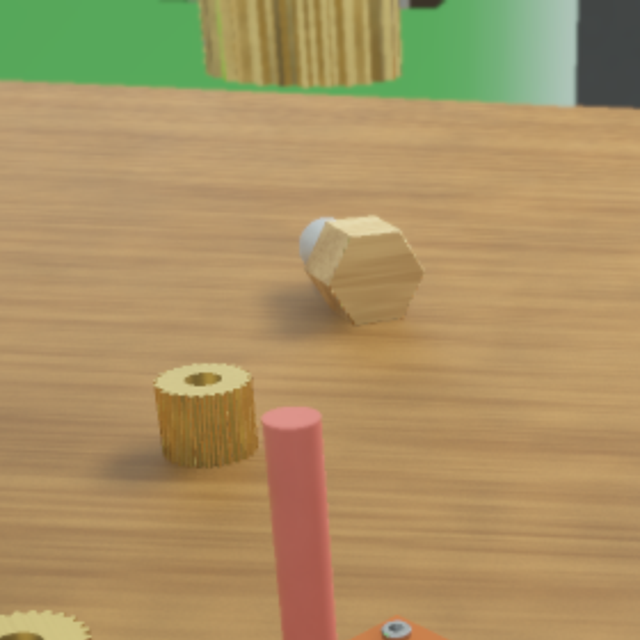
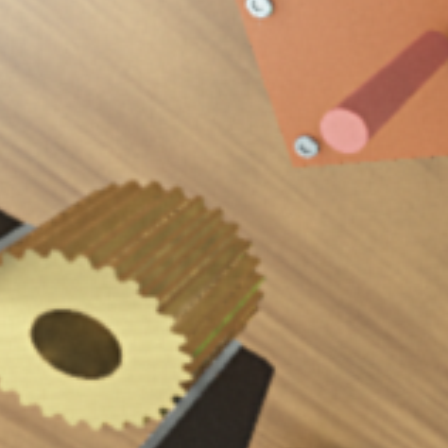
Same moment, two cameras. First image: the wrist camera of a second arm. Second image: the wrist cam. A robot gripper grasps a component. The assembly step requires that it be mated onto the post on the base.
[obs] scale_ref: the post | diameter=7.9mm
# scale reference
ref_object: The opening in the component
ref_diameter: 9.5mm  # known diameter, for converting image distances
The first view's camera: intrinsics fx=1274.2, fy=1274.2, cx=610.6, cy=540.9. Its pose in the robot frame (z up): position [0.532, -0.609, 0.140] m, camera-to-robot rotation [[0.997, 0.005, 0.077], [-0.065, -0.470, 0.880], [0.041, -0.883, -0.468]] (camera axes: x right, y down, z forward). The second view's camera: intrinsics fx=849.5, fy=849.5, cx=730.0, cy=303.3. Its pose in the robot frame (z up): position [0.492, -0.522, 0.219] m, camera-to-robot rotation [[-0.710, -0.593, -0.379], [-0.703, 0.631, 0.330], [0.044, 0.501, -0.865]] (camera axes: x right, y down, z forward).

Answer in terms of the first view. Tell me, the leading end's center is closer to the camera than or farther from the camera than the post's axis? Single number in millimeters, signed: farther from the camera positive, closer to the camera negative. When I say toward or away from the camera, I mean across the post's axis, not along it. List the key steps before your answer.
The first view: leading end at [305, 72], post at [291, 417]
The second view: leading end at [168, 265], post at [344, 131]
Let g be the gap along the axis, d the offset away from the first view's camera, and s the offset to the right in the first view
s ≈ 5.1 mm
In the first view it looks 43.5 mm out along the axis: 0.93 g + 0.38 d - 0.01 s = 43.5
In the second view it looks 28.5 mm out along the axis: 0.47 g + 0.85 d + 0.25 s = 28.5
Solving: g = 43.6 mm, d = 7.9 mm
=> +7.9

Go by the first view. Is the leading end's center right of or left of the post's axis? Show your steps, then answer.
Leading end at [305, 72], post at [291, 417]
Gap along the axis ≈ 43.7 mm
Pushed straight on, it lands at [327, 394]
Its miss has a component of 37.1 px right
Scale that way ≈ 7.32 px/mm
Offset = 37.1 / 7.32 = 5.1 mm
=> Right

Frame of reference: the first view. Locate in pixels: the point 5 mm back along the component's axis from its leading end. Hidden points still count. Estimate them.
[302, 30]

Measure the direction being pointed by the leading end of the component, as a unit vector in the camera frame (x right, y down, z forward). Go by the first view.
[-0.04, 0.88, 0.47]

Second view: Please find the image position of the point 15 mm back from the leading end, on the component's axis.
[101, 324]

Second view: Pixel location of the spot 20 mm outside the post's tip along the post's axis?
[299, 173]

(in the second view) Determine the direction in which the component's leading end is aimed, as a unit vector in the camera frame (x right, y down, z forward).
[-0.04, -0.50, 0.86]

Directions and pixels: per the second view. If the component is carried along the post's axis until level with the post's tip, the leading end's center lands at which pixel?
[298, 151]

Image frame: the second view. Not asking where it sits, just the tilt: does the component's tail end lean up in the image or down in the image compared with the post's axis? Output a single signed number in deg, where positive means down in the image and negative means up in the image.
0

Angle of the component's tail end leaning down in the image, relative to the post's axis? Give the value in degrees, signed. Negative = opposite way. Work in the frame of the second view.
0
